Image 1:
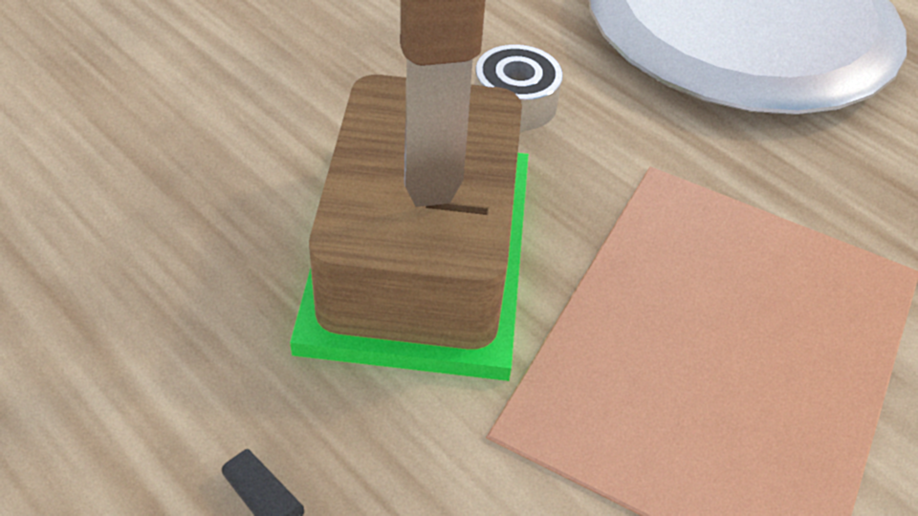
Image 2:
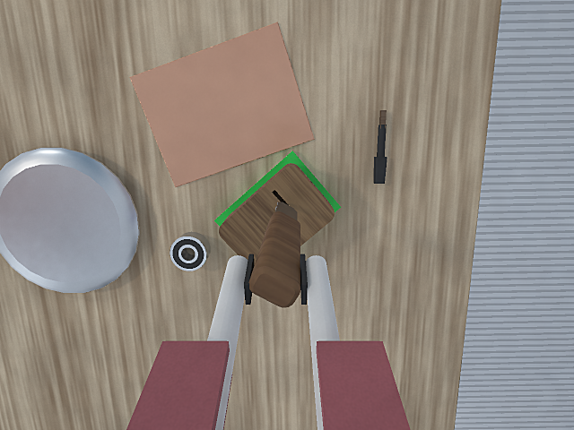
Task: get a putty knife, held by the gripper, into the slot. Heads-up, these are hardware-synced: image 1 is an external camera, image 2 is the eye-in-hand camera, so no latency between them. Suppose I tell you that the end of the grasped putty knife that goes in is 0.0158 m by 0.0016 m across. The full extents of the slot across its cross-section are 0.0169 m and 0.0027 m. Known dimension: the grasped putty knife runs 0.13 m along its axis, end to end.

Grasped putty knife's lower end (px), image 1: [432, 204]
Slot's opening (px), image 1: [456, 207]
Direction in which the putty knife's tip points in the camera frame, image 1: [-0.06, 0.70, 0.71]
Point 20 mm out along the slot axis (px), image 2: [280, 204]
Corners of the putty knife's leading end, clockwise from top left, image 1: [415, 205], [449, 200], [450, 202], [415, 207]
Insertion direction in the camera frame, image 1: [-0.06, 0.66, 0.75]
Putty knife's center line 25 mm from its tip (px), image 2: [286, 214]
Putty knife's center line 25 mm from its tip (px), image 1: [436, 130]

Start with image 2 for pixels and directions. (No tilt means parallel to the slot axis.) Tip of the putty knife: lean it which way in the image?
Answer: Left
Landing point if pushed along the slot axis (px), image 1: [432, 207]
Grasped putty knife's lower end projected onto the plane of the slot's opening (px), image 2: [287, 205]

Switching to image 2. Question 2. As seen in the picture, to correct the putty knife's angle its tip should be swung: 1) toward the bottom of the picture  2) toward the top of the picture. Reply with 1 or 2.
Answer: 1

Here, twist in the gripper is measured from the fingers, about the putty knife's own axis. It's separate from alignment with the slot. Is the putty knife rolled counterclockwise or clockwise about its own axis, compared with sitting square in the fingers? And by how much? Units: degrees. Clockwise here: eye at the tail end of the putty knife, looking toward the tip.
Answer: 29 deg clockwise
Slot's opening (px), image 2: [280, 199]
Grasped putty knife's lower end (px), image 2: [287, 205]

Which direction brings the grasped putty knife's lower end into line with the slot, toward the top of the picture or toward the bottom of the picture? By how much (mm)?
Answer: 4.2 mm up

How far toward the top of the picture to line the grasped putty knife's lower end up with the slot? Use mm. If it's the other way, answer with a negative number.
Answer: 4.2

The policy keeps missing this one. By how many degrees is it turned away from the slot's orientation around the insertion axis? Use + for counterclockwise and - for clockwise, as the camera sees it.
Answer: 20°

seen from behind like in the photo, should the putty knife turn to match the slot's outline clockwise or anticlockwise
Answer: clockwise
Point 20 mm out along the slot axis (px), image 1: [460, 153]

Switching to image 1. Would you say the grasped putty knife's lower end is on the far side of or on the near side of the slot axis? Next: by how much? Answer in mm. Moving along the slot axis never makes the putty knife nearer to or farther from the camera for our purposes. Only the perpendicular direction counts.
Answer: 0.6 mm to the near side
